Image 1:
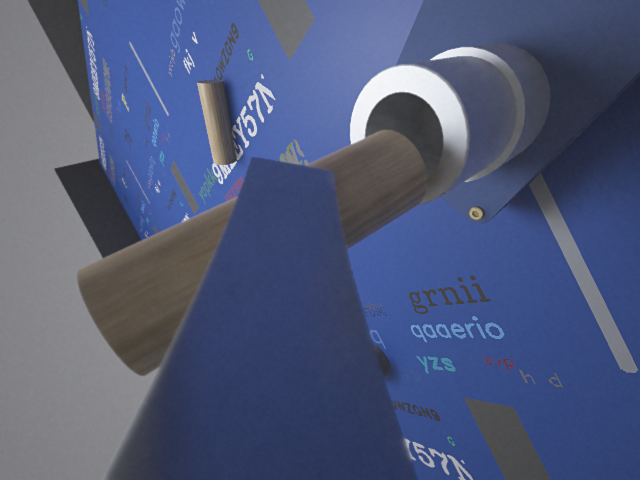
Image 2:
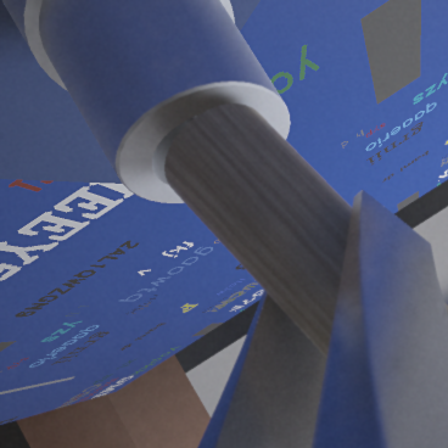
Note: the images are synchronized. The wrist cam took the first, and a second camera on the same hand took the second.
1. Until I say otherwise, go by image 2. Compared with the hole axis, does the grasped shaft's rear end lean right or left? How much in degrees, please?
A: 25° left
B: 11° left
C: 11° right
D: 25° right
C

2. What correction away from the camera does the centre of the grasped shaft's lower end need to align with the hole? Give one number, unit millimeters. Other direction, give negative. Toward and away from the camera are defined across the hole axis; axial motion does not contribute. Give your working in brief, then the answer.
Image 2: tip at [219, 154], hole at [213, 152]
Image 1: tip at [393, 171], hole at [400, 141]
Let g be the gap along the axis, d the offset away from image 2's camera, and s the offset to the right in image 2
s ≈ 0.8 mm
In image 2 it looks 0.7 mm out along the axis: 0.85 g + 0.53 d = 0.7
In image 1 it looks 6.5 mm across the axis (down is positive): -1.0 d - 0.03 s = 6.5
Solving: g = 4.9 mm, d = -6.5 mm
Final answer: 6.5

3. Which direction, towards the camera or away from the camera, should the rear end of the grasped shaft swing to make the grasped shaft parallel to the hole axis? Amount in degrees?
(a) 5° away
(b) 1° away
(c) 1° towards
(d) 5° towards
a

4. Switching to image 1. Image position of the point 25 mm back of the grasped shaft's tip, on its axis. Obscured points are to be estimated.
[316, 212]

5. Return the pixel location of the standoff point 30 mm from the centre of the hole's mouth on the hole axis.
[317, 173]

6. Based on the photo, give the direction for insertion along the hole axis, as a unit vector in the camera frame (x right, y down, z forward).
[0.72, -0.40, 0.57]

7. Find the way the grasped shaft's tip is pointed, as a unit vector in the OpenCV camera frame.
[0.80, -0.47, 0.38]

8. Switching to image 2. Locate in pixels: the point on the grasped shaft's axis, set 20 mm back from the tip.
[289, 227]

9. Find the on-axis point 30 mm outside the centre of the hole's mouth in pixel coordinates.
[287, 274]

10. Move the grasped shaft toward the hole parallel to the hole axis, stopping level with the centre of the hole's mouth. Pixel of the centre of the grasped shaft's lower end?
[206, 132]

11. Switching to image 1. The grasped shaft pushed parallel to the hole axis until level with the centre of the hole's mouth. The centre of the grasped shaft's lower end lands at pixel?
[404, 166]

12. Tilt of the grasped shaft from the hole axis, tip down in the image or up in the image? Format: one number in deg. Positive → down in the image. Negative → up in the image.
-3

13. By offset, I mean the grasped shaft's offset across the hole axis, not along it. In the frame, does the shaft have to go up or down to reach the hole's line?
It has to go up in the frame.

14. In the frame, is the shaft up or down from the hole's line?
It's down from the line in the frame.
